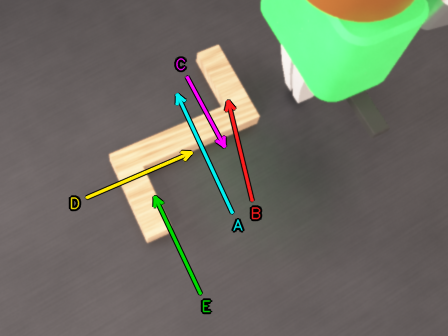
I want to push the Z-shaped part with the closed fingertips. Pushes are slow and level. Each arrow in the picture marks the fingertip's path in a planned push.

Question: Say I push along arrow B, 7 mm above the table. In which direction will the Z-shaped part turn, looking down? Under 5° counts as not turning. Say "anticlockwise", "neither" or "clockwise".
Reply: anticlockwise
